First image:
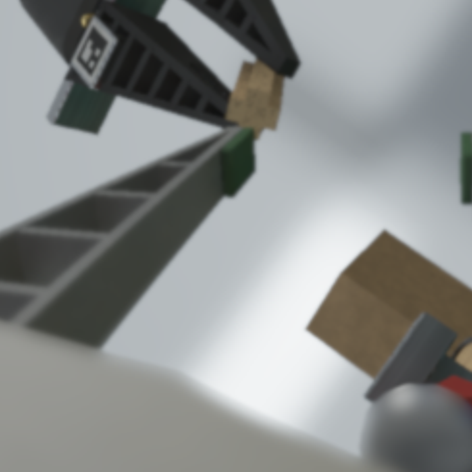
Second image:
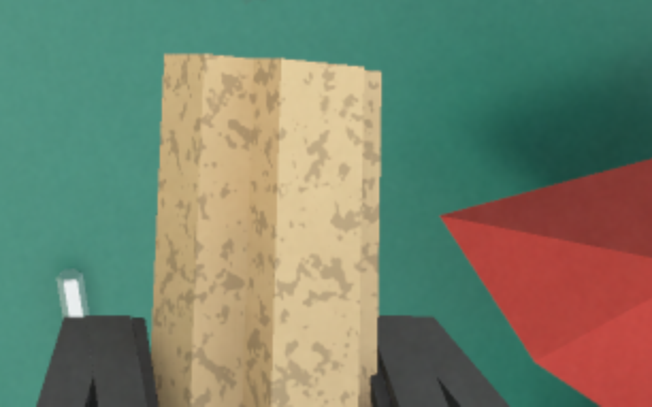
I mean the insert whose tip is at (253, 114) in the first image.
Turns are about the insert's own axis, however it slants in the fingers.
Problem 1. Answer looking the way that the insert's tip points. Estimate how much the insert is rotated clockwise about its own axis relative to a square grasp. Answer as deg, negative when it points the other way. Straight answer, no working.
15.5

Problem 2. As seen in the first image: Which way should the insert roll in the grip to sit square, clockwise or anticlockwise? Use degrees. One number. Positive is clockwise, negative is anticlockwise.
15.5

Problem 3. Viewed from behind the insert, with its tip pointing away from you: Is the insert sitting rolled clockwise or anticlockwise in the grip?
Clockwise
